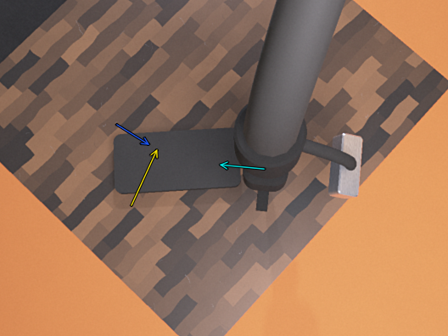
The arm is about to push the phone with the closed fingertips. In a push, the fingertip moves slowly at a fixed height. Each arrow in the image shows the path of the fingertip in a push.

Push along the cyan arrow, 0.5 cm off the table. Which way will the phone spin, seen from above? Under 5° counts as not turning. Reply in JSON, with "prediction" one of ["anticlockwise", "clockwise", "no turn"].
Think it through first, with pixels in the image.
The push goes from (264, 169) to (220, 164).
In the image, it goes mostly left.
The center of mass is at (177, 160).
The push's line passes through the center of mass.
Pushing left, through the center of mass, slides it with almost no turn.
Answer: {"prediction": "no turn"}
